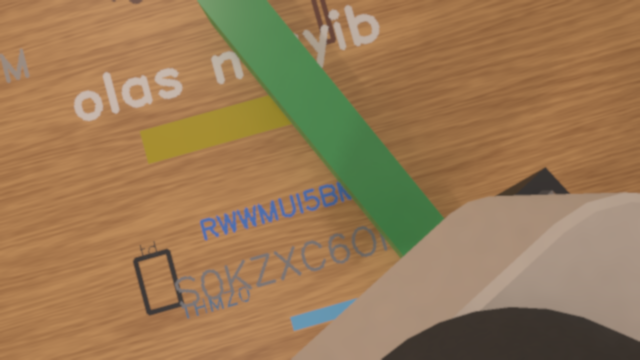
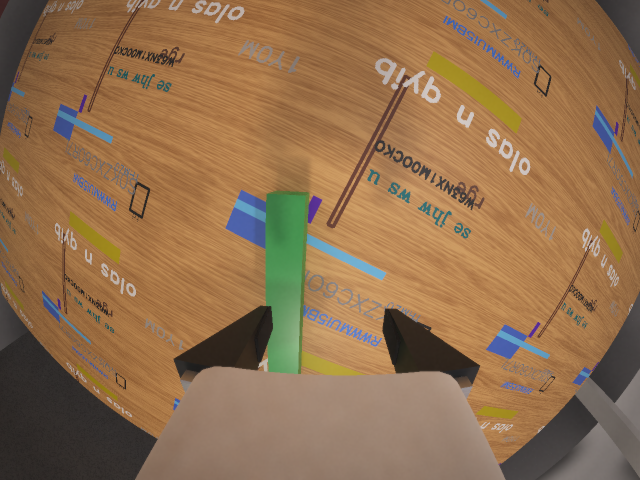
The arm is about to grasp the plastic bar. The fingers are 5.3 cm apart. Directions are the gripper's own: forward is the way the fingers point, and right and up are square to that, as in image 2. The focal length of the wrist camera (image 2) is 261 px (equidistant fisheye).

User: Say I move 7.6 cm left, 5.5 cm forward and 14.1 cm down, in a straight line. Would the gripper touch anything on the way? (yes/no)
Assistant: yes

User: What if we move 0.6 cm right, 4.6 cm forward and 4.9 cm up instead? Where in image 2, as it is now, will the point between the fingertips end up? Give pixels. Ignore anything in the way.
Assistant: [340, 203]

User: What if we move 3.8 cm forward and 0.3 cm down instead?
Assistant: [328, 290]

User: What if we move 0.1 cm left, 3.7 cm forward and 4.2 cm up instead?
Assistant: [328, 217]

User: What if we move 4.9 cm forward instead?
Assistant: [328, 279]
